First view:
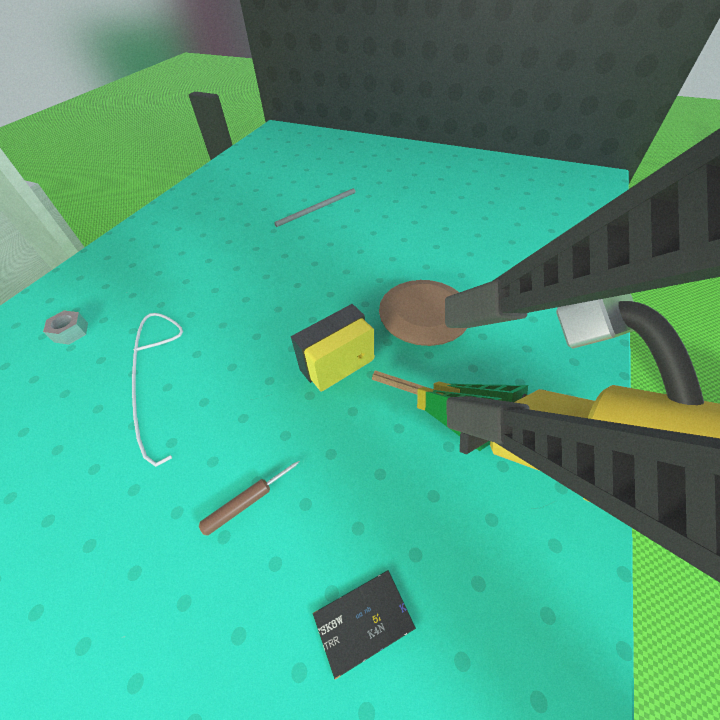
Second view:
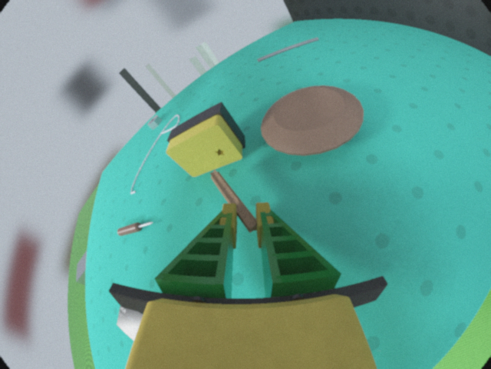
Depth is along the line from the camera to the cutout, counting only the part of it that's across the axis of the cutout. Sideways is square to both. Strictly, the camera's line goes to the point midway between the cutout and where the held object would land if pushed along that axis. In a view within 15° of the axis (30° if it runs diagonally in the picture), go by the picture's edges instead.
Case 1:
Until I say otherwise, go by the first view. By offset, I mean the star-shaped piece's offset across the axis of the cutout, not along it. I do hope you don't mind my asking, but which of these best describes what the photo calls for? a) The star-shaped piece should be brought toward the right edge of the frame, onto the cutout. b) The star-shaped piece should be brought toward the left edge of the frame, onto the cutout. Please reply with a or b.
a
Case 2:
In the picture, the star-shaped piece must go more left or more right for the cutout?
More right
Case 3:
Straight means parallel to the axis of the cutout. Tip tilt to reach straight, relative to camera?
16° away from the camera.
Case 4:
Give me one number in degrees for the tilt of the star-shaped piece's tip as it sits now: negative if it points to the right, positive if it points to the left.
+28°
